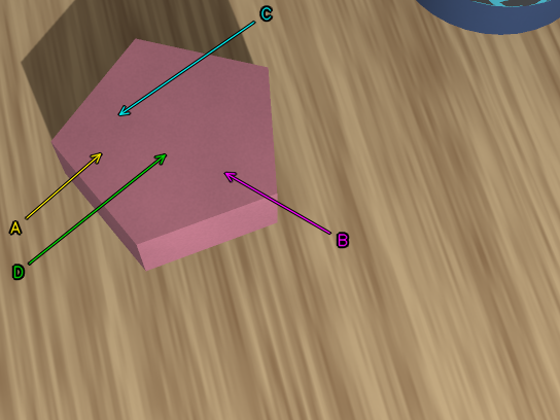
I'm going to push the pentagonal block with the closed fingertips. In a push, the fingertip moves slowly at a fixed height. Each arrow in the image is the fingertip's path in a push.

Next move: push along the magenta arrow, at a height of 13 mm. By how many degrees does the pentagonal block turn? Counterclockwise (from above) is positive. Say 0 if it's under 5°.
0
